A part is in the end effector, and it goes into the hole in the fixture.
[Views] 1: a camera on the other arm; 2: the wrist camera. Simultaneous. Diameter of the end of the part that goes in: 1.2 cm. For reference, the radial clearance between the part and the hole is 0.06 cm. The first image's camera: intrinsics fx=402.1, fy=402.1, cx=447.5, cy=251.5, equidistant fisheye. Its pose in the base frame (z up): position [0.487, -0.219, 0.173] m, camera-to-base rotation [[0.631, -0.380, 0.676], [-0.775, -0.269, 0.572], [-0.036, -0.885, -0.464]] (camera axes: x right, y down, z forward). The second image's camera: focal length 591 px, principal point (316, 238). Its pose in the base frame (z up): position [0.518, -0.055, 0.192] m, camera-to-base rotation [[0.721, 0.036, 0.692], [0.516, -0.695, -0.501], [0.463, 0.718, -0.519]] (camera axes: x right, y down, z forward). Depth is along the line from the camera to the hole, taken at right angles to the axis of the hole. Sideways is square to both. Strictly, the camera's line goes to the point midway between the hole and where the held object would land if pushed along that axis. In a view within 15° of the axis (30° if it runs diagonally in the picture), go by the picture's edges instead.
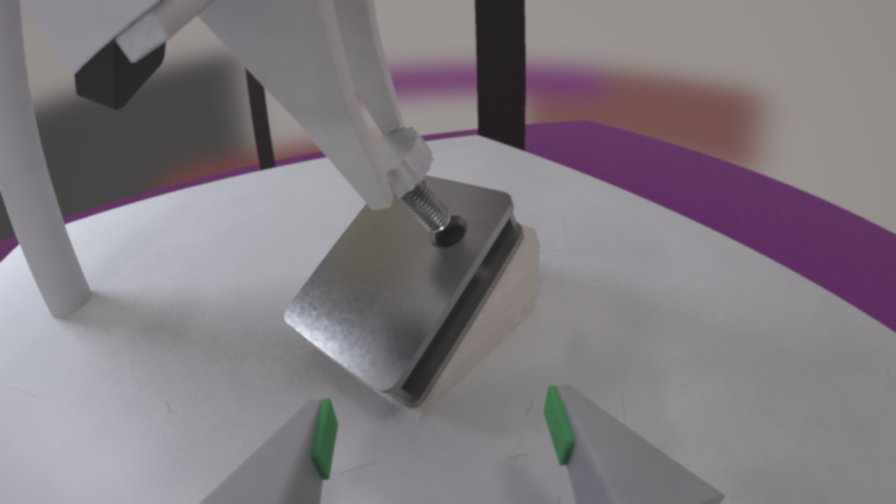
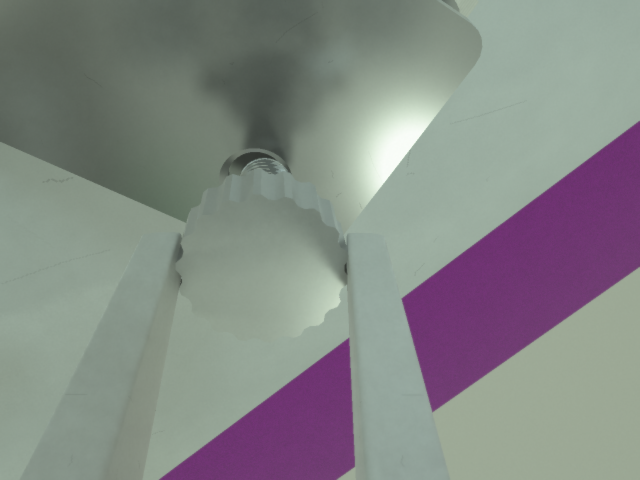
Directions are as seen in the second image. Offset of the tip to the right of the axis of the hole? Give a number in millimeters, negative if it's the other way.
2
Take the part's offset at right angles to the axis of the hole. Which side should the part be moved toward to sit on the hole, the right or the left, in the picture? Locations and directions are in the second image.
left
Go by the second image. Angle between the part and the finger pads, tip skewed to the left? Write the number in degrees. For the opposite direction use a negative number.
4
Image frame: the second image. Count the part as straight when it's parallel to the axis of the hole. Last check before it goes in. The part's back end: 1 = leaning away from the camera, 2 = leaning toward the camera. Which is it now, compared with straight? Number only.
2
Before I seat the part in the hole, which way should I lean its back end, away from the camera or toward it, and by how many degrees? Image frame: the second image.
Away from the camera, by 9 degrees.
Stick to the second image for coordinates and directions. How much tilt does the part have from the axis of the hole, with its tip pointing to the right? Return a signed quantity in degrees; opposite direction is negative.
-1
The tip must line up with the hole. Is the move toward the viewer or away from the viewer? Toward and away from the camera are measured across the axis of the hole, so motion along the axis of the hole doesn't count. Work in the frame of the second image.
Away
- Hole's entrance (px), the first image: (447, 231)
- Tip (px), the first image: (438, 221)
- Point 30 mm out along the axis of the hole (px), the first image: (418, 181)
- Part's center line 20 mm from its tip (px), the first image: (412, 189)
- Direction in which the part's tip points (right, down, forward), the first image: [0.49, 0.57, 0.66]
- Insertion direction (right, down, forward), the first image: [0.35, 0.57, 0.74]
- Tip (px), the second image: (264, 181)
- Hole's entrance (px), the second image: (255, 181)
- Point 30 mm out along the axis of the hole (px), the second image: (247, 262)
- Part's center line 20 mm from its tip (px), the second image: (264, 221)
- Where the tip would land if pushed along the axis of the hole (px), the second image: (265, 171)
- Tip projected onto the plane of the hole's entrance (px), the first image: (442, 228)
